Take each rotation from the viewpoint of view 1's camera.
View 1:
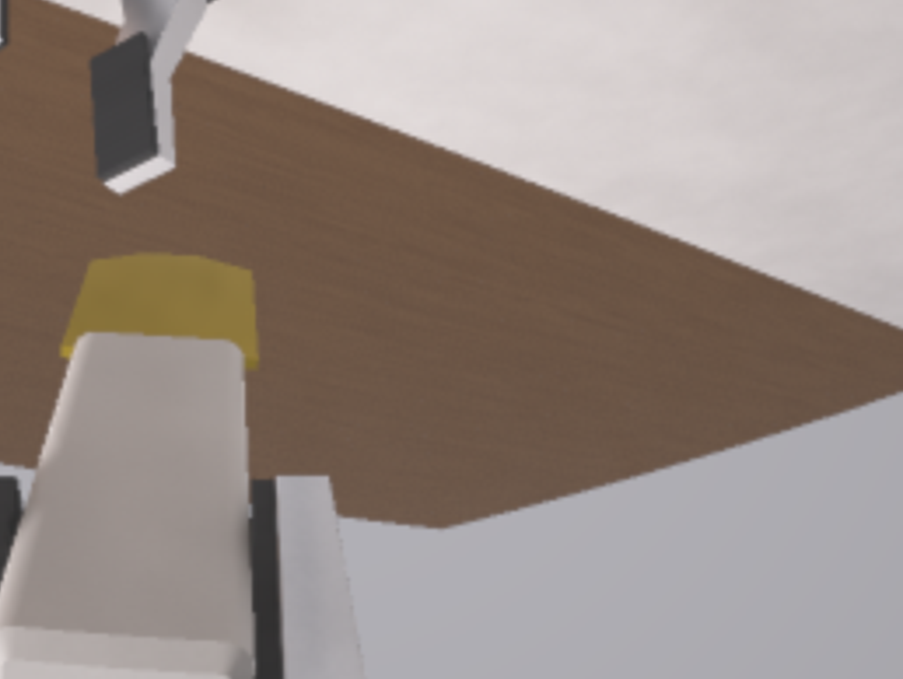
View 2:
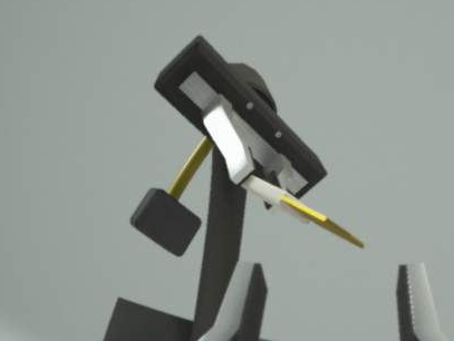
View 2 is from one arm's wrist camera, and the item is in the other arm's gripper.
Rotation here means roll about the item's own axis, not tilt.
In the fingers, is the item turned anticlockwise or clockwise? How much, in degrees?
4° clockwise
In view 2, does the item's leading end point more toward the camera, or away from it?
Toward
